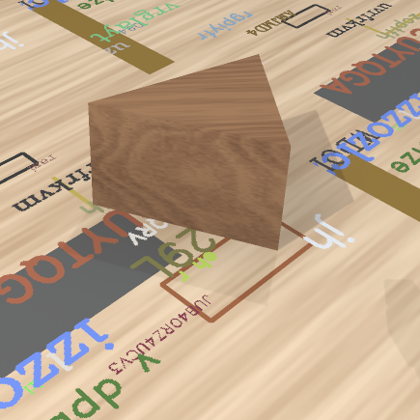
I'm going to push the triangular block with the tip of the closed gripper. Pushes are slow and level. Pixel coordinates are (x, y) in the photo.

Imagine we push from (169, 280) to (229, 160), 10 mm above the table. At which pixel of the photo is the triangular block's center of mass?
(209, 151)

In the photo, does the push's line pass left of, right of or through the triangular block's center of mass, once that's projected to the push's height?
Right of it

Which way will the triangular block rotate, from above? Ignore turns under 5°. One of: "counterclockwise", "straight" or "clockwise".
counterclockwise
